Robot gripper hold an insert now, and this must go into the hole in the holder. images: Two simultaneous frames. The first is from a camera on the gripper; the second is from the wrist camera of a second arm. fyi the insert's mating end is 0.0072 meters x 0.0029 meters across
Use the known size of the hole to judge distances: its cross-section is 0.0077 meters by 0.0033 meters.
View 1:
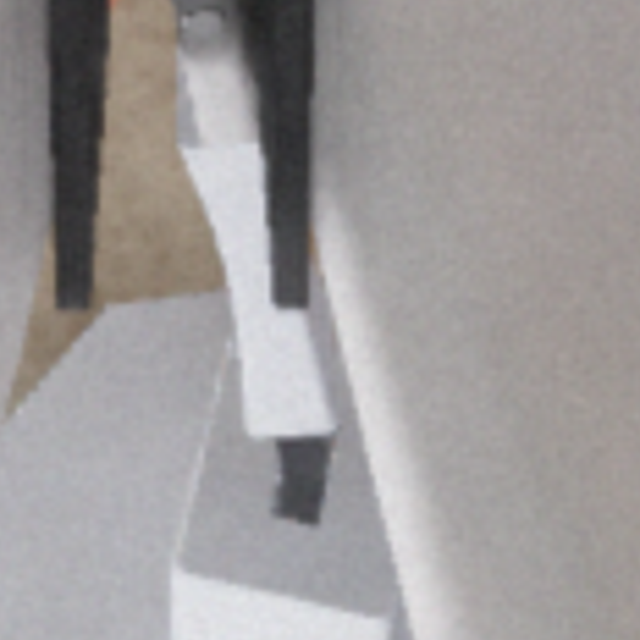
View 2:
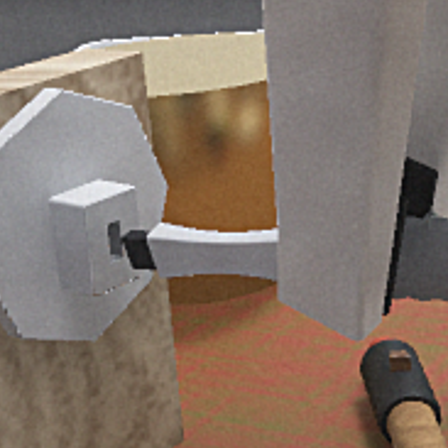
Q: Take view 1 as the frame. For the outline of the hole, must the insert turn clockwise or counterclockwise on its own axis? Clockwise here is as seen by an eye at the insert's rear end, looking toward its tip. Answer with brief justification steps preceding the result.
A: Across its tip, its midline runs from [280, 423] to [321, 420]
Matched to the hole, that would run from [280, 418] to [320, 424]
So it's rolled about 14° counterclockwise
Answer: Clockwise
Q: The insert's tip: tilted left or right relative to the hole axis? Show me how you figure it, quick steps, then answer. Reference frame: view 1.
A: Tip at [300, 421]
30 mm back along its center line: [248, 169]
If it were straight, that would be at [320, 141]
The difference has a component of 68.8 px left
At about 17.03 px/mm, that's 68.8 / 17.03 = 4.0 mm
Its rear end leans asin(4.0 / 30) = 8° that way, so its tip points right
Answer: Right
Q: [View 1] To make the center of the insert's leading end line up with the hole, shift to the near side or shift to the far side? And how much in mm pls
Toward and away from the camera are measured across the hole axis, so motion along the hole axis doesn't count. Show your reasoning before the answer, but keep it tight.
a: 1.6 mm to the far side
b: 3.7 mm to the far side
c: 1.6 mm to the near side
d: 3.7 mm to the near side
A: View 1: tip at [300, 421], hole at [304, 468]
View 2: tip at [130, 249], hole at [115, 241]
Let g be the gap along the axis, d the offset away from view 1's camera, and s the offset to the right in view 1
s ≈ -0.5 mm
In view 1 it looks 3.0 mm out along the axis: 0.5 g + 0.87 d = 3.0
In view 2 it looks 3.2 mm out along the axis: 0.72 g + 0.37 d - 0.59 s = 3.2
Solving: g = 3.2 mm, d = 1.6 mm
Answer: c
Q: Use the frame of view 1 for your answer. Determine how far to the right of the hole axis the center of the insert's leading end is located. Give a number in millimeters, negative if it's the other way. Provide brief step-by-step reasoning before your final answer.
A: Tip at [300, 421], hole at [304, 468]
Gap along the axis ≈ 3.3 mm
Pushed straight in, it lands at [298, 447]
Its miss has a component of 7.3 px left
Scale that way ≈ 14.37 px/mm
Offset = 7.3 / 14.37 = 0.5 mm
Answer: -0.5
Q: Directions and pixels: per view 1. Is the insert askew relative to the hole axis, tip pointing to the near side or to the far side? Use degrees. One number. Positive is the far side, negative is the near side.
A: 4
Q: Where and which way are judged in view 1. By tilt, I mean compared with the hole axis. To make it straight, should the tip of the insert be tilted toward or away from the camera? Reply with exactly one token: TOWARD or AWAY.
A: TOWARD
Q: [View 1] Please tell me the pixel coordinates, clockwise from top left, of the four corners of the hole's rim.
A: [291, 414], [337, 424], [318, 525], [270, 514]
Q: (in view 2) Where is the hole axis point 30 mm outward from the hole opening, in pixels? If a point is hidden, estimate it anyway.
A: [229, 265]
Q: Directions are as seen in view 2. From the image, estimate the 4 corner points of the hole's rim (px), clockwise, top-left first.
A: [107, 225], [119, 220], [123, 257], [111, 262]
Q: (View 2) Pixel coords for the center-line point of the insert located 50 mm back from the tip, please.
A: [351, 257]
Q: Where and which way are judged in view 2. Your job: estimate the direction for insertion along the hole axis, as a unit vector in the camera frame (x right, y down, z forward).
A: [-0.74, -0.21, 0.64]
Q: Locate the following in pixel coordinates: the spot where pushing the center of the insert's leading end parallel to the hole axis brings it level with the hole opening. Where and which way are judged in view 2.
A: [118, 247]
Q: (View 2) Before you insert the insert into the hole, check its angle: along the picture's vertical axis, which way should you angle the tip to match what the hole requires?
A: Up
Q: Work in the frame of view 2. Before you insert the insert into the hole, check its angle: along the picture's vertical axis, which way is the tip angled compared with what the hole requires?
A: Down
